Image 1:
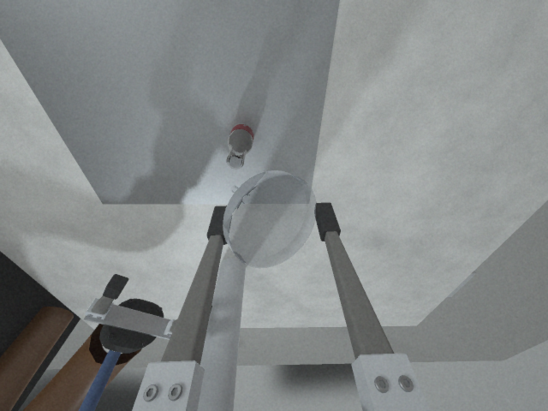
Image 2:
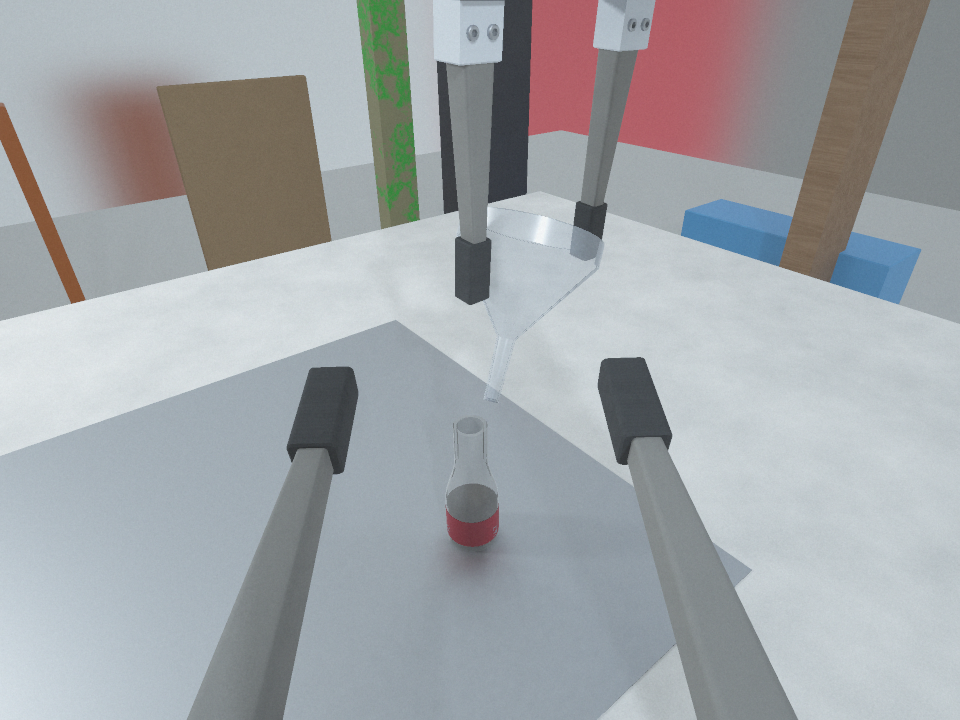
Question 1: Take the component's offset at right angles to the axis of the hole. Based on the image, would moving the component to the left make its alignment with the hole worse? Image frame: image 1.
No

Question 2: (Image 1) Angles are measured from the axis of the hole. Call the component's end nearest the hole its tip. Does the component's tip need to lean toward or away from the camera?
It needs to lean toward the camera.

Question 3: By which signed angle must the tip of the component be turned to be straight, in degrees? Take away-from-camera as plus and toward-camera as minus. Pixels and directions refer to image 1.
-23°

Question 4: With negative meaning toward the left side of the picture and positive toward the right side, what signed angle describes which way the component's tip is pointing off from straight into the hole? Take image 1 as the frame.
-23°

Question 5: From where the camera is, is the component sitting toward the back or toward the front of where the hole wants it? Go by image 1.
back
